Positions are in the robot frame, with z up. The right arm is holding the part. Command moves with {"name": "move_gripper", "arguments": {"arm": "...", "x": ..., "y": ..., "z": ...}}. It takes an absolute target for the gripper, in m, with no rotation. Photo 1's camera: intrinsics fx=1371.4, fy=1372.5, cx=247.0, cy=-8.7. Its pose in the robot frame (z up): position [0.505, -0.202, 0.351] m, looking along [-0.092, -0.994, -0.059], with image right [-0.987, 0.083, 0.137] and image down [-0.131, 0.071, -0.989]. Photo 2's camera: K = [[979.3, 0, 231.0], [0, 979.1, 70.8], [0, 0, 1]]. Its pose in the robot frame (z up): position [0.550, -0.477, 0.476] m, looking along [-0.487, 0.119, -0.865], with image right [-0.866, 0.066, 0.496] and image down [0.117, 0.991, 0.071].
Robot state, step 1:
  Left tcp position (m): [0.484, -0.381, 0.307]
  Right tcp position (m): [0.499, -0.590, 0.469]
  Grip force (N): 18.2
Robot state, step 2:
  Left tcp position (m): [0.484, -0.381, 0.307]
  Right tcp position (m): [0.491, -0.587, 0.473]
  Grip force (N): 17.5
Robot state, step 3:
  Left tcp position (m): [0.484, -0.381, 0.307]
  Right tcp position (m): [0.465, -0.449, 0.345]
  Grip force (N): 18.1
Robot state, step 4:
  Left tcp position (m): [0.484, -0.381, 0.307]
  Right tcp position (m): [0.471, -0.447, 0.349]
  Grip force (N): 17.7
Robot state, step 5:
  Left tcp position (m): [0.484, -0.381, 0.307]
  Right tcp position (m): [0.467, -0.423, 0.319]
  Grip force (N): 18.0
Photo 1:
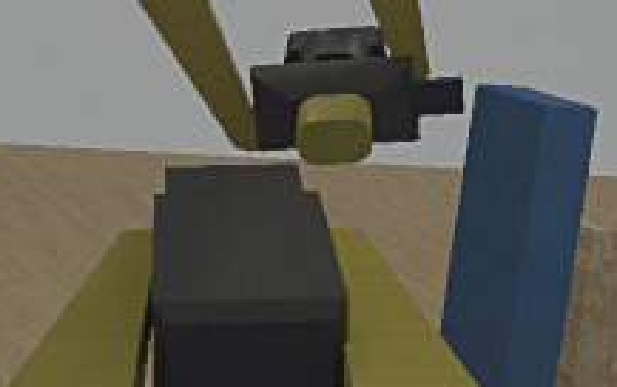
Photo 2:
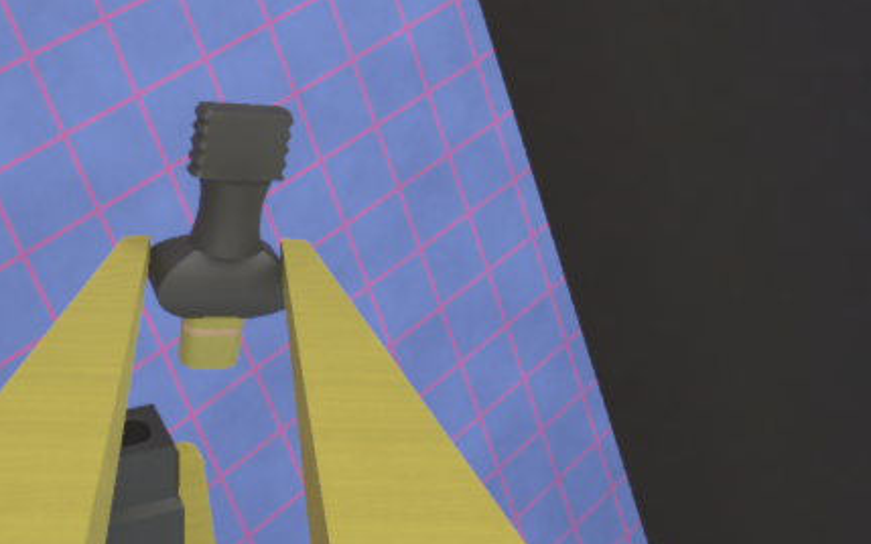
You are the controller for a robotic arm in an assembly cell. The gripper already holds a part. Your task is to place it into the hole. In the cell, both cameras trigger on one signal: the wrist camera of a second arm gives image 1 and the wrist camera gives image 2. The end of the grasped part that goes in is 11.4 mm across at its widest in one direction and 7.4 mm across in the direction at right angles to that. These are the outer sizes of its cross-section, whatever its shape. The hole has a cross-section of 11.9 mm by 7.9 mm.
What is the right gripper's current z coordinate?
0.319
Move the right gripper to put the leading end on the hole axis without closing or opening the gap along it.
{"name": "move_gripper", "arguments": {"arm": "right", "x": 0.482, "y": -0.424, "z": 0.312}}
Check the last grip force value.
18.0 N
